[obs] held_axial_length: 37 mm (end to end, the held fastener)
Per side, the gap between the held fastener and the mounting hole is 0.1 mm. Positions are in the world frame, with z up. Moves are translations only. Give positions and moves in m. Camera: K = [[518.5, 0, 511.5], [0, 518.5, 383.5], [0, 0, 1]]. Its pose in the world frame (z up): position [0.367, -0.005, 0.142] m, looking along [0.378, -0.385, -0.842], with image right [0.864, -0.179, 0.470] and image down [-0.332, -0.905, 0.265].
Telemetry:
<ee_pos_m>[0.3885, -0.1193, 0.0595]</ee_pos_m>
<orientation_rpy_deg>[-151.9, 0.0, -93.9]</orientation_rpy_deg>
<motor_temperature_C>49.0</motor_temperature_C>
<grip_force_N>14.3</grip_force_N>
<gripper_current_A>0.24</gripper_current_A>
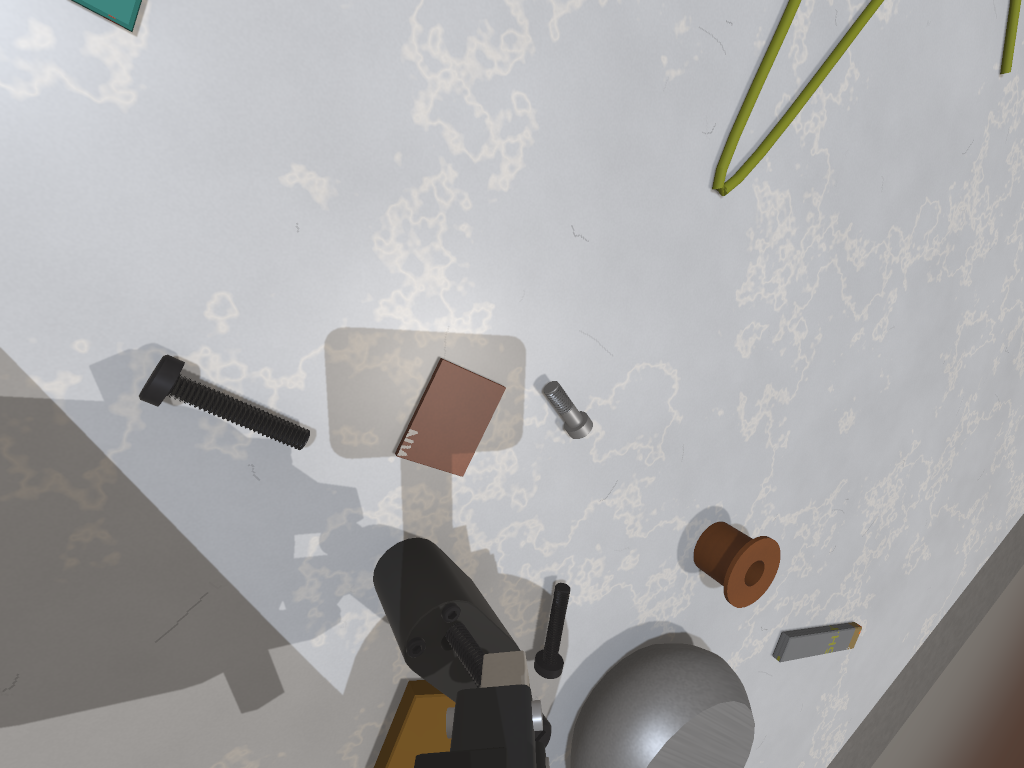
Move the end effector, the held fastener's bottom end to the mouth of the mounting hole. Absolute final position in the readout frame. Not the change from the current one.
[0.3869, -0.1220, 0.0591]
